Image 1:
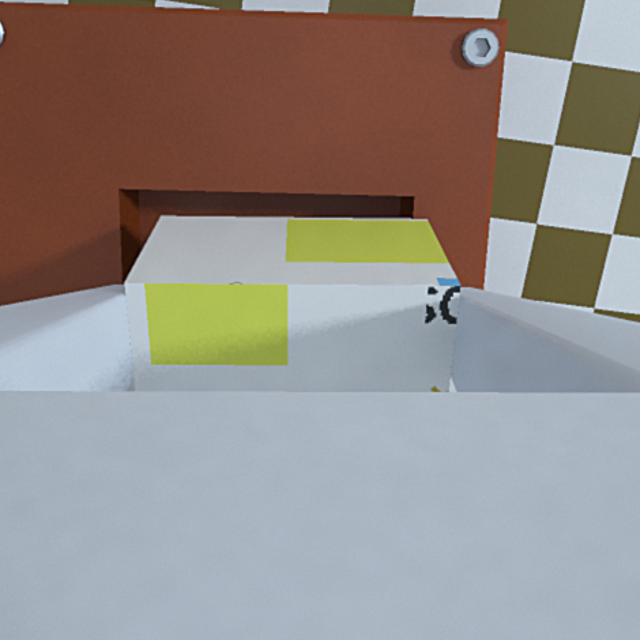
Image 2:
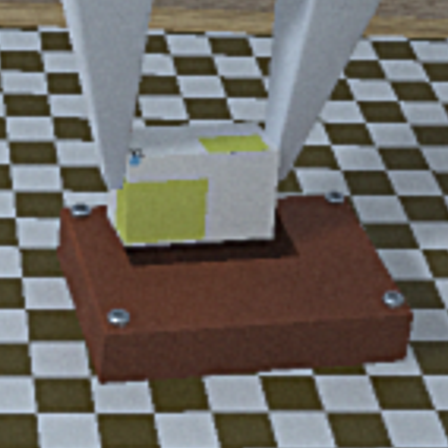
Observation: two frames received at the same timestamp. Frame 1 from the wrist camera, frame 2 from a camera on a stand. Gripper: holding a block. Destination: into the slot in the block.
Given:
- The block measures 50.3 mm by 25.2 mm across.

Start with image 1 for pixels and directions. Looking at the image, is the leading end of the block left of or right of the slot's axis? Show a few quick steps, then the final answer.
Leading end at [294, 278], slot at [266, 273]
Gap along the axis ≈ 3.4 mm
Pushed straight in, it lands at [294, 274]
Its miss has a component of 27.7 px right
Scale that way ≈ 4.98 px/mm
Offset = 27.7 / 4.98 = 5.6 mm
Final answer: Right

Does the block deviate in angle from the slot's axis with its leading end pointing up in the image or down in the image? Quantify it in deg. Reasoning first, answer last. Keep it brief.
Leading end at [294, 278]
30 mm back along its center line: [293, 354]
If it were straight, that would be at [293, 326]
The difference has a component of 28.9 px down in the image
At about 6.03 px/mm, that's 28.9 / 6.03 = 4.8 mm
Its back end leans asin(4.8 / 30) = 9° that way, so its leading end points up in the image
Final answer: 9° up

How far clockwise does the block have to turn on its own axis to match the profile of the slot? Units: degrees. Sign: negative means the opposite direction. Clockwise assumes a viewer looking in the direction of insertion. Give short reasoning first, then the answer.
Across its leading end, its midline runs from [165, 277] to [421, 279]
Matched to the slot, that would run from [165, 275] to [421, 281]
So it's rolled about 1° counterclockwise
Final answer: 1
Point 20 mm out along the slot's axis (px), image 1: [262, 301]
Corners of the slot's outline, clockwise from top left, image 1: [118, 188], [414, 196], [404, 352], [124, 347]
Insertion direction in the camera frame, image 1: [-0.03, -0.25, 0.97]
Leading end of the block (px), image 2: [189, 226]
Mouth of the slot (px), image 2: [204, 234]
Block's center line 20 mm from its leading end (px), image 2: [193, 170]
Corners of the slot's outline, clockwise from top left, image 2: [110, 211], [272, 203], [300, 256], [131, 266]
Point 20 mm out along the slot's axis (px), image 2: [210, 183]
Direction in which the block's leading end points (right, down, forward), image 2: [-0.06, 0.96, 0.27]
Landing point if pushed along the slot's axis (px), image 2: [188, 234]
